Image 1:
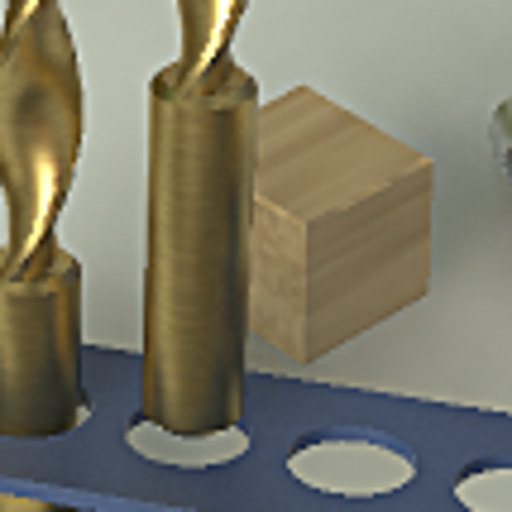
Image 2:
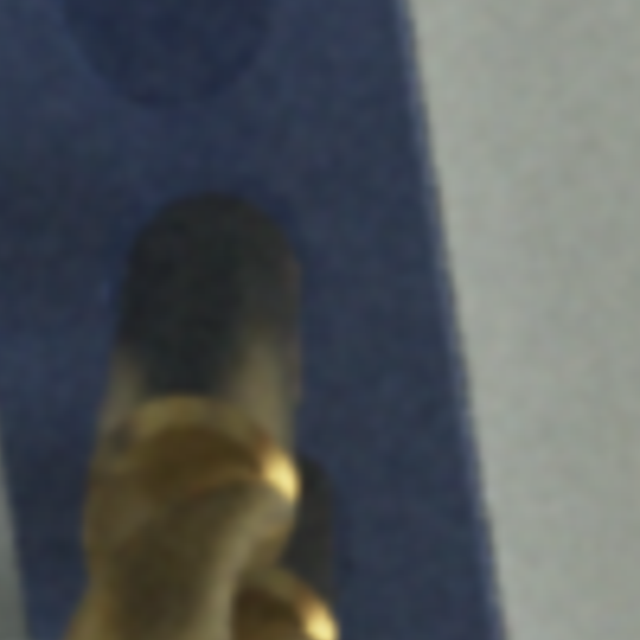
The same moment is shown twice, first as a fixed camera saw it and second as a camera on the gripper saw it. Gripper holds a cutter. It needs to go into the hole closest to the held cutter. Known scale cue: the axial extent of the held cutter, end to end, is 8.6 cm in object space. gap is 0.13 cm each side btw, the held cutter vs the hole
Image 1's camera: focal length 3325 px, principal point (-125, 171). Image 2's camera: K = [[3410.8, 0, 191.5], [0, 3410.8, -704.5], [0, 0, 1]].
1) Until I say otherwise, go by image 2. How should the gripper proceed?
It's lined up and straight, so slide it straight in.
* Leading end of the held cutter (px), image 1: (192, 416)
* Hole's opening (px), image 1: (187, 432)
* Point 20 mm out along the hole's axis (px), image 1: (193, 261)
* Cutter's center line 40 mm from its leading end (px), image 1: (204, 63)
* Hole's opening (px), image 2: (206, 272)
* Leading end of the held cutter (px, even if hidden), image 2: (212, 273)
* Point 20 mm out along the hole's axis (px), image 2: (194, 380)
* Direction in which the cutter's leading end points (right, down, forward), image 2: [0.04, -0.02, 1.00]
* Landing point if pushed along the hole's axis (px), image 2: (213, 261)
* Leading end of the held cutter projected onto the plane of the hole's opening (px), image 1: (191, 435)
